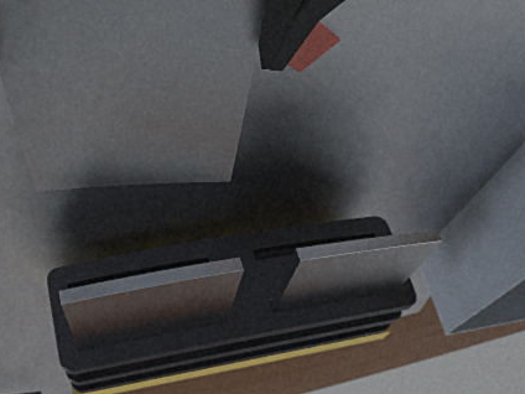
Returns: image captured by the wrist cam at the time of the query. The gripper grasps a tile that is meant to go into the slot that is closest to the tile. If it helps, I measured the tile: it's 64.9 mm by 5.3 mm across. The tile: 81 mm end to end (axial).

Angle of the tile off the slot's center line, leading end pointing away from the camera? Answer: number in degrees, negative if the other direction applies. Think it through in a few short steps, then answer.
Leading end at [133, 178]
50 mm back along its center line: [127, 66]
If it were straight, that would be at [127, 66]
The difference has a component of 0.0 px closer to the camera
At about 2.39 px/mm, that's 0.0 / 2.39 = 0.0 mm
Its back end leans asin(0.0 / 50) = 0° that way
Final answer: 0

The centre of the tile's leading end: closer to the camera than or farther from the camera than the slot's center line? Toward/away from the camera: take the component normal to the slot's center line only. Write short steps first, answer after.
Leading end at [133, 178], slot at [139, 275]
Gap along the axis ≈ 70.1 mm
Pushed straight in, it lands at [137, 273]
Its miss has a component of 2.0 px farther from the camera
Scale that way ≈ 1.97 px/mm
Offset = 2.0 / 1.97 = 1.0 mm
Final answer: farther

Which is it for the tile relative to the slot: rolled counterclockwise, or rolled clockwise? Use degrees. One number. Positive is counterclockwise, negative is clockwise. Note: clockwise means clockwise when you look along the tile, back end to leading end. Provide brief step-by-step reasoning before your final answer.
Across its leading end, its midline runs from [36, 185] to [229, 175]
Matched to the slot, that would run from [37, 197] to [226, 164]
So it's rolled about 9° clockwise
Final answer: -9

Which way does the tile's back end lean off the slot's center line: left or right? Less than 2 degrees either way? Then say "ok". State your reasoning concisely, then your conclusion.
Leading end at [133, 178]
50 mm back along its center line: [127, 66]
If it were straight, that would be at [127, 66]
The difference has a component of 0.0 px left
At about 3.88 px/mm, that's 0.0 / 3.88 = 0.0 mm
Its back end leans asin(0.0 / 50) = 0° that way
Final answer: ok
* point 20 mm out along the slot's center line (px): [138, 253]
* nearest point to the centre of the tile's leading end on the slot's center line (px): [135, 181]
